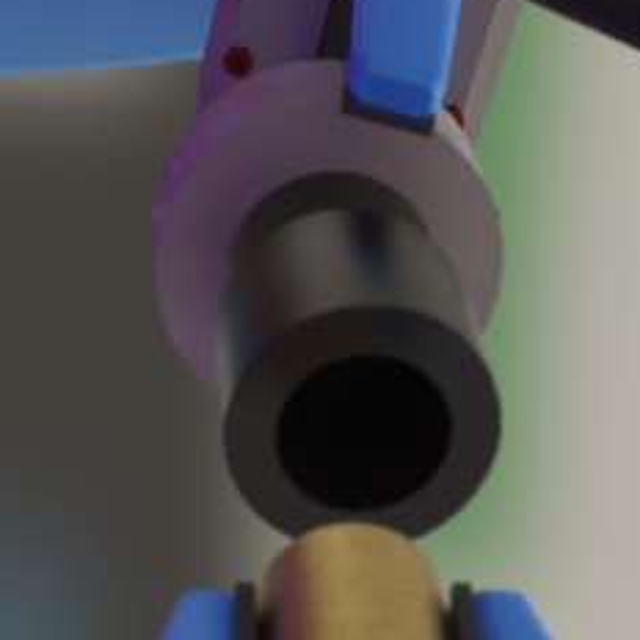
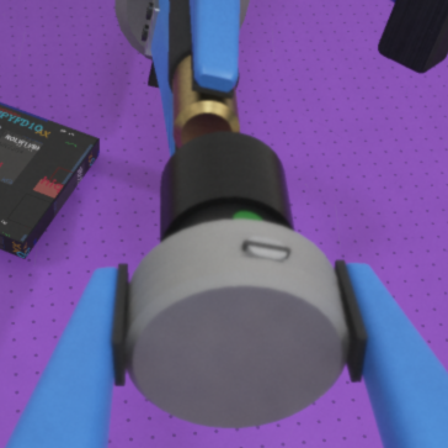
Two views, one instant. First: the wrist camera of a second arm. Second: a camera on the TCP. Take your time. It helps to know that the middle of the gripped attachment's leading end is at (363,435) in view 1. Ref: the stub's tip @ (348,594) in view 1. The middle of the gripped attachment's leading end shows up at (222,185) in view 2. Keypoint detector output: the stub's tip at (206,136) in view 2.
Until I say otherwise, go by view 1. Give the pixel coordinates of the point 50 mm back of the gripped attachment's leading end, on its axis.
(320,225)

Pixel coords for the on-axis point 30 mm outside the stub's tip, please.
(334,428)

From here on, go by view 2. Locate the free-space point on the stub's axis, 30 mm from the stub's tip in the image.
(210,207)

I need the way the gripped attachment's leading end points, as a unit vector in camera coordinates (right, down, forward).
[-0.01, -0.71, 0.70]

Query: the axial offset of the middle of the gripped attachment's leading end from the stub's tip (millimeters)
24.4 mm

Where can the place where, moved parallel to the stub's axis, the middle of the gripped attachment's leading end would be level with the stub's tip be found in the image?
(218,128)

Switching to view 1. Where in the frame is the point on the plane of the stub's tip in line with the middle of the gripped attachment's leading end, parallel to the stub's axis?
(379,571)

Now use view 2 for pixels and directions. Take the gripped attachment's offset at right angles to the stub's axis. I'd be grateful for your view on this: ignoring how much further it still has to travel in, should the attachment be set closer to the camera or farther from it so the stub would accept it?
farther

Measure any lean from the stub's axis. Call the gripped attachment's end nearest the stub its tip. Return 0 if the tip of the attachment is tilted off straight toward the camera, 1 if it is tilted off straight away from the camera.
0

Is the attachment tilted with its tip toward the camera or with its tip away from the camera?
It's tilted 3° with its tip toward the camera.

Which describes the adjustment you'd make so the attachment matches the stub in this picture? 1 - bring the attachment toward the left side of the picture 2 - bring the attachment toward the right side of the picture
1

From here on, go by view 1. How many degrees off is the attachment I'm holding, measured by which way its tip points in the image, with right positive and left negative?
3°

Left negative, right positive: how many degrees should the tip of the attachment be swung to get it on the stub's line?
-3°
